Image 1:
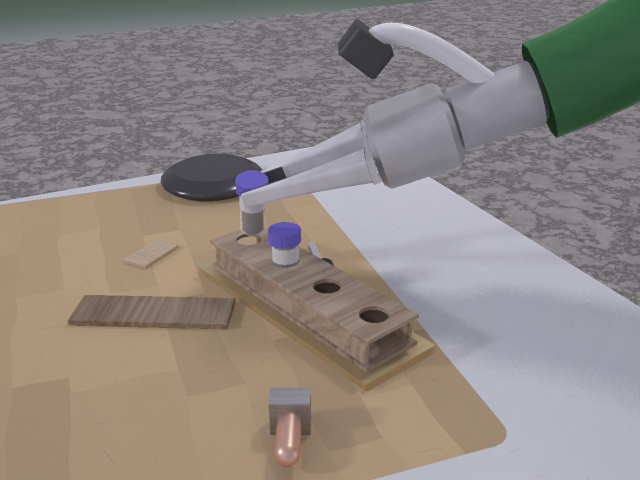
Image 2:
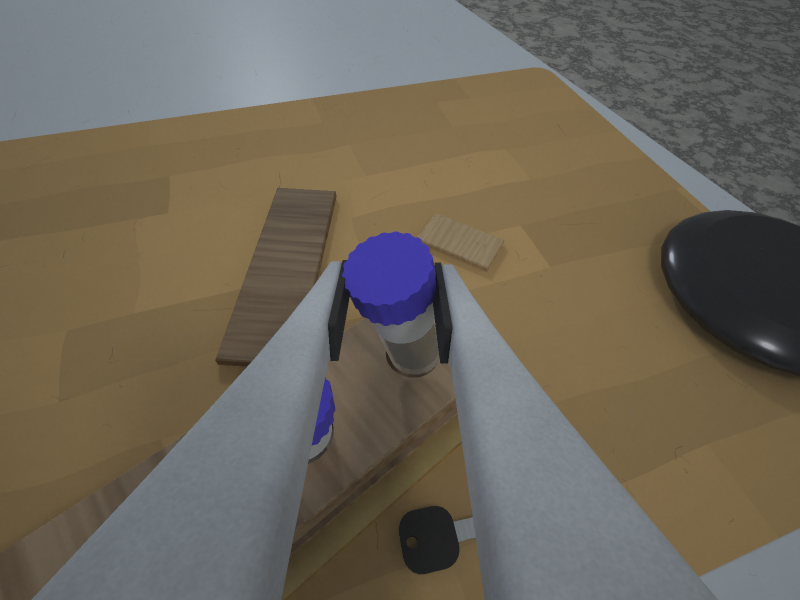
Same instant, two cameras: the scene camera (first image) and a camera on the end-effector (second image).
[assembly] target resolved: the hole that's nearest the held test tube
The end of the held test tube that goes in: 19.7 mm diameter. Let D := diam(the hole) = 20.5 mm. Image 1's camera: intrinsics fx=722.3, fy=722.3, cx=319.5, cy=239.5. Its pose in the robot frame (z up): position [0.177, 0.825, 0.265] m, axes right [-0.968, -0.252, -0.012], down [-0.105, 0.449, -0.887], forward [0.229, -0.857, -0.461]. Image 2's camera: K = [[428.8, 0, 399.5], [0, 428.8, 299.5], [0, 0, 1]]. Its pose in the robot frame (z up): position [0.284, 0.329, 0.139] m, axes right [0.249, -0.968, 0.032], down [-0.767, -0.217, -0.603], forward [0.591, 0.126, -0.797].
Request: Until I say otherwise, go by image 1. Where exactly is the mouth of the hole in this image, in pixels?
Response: (249, 239)
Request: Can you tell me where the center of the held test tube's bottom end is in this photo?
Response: (253, 229)
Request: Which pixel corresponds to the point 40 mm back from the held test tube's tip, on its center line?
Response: (252, 189)
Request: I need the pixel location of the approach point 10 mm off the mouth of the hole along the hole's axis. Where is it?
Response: (248, 228)
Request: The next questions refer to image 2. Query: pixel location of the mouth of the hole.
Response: (412, 353)
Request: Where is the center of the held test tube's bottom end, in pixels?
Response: (416, 350)
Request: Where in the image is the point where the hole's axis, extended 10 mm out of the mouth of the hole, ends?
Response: (414, 339)
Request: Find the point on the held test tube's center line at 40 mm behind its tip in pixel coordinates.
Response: (393, 285)
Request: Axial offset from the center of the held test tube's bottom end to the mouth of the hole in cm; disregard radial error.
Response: 0.84 cm
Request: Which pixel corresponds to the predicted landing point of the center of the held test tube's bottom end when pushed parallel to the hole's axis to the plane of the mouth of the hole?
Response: (415, 361)
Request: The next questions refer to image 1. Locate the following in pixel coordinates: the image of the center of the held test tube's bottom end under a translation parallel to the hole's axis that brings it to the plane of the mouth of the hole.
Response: (253, 238)
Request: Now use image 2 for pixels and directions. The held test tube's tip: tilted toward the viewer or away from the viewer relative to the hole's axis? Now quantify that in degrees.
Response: Away, 5°
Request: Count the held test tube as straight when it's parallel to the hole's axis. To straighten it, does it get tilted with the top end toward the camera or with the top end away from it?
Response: Top away
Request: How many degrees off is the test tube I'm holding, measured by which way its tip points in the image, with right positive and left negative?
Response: 12°
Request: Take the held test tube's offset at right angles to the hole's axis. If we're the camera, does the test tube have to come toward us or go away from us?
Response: away from us
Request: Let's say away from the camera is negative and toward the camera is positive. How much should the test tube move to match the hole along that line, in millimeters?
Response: -3.4 mm
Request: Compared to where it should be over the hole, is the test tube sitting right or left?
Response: right
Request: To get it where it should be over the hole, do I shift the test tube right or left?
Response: left
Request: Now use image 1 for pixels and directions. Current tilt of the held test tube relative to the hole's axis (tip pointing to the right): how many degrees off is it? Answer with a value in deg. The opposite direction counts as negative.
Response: -2
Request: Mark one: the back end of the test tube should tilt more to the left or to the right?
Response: left
